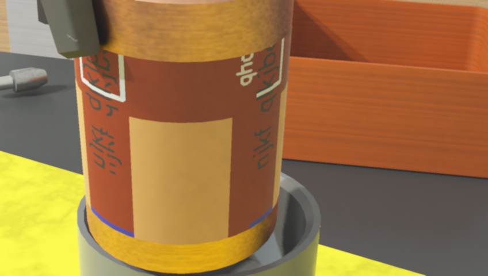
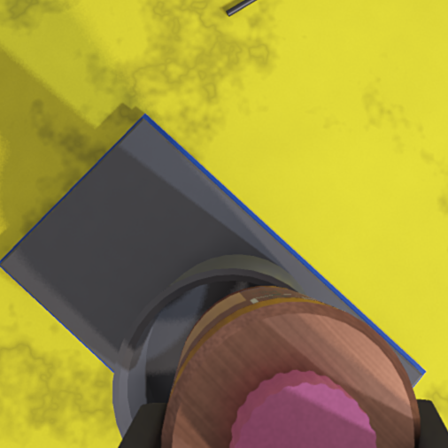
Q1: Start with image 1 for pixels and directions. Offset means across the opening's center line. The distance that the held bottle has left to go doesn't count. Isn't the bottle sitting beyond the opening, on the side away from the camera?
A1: No
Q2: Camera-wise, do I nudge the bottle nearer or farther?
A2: farther
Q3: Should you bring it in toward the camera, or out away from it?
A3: Out away from it
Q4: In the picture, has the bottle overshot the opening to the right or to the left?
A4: It has overshot to the left.
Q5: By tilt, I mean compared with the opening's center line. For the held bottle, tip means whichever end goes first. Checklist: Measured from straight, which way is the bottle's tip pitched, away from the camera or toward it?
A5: The tip is pitched 6° away from the camera.
